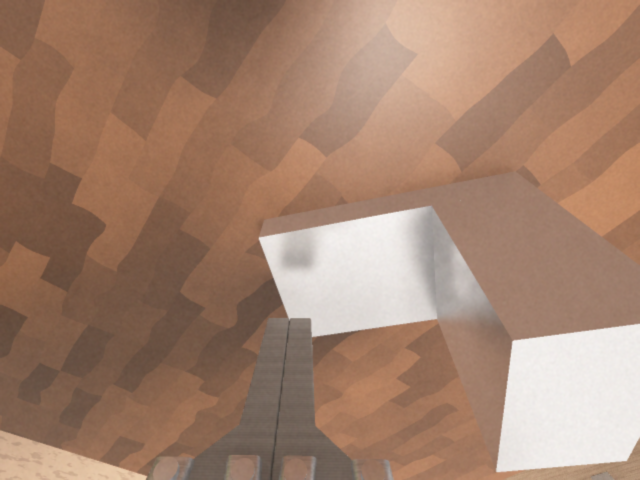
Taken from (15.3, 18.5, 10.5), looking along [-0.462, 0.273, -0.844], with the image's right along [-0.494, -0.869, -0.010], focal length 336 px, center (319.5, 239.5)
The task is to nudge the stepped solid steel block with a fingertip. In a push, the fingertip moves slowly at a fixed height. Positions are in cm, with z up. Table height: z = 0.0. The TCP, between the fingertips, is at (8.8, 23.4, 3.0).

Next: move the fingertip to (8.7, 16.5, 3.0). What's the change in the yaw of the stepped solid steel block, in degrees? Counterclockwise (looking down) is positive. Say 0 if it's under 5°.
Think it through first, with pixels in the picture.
The push goes from (290, 328) to (514, 241).
In the picture, it goes mostly right.
The center of mass is at (459, 292). Projected to the push's height, it's at (464, 303).
The push's line passes above the center of mass.
Pushing right, above the center of mass, turns it clockwise.
Answer: -23

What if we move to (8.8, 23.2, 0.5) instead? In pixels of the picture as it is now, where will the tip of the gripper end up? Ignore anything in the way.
(300, 276)

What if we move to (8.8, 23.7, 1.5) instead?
(286, 298)

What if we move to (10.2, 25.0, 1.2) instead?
(236, 281)

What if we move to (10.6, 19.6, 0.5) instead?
(365, 195)

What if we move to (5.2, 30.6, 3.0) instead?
(193, 438)

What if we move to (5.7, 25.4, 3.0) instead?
(289, 396)

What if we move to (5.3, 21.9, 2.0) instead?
(375, 350)
